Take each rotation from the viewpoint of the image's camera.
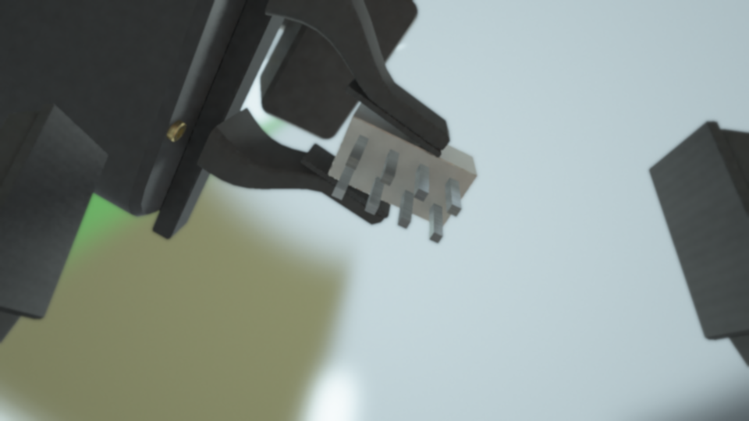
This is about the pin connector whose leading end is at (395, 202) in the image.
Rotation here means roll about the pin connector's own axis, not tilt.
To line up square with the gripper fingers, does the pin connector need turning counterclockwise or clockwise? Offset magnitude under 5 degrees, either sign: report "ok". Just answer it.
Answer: Clockwise
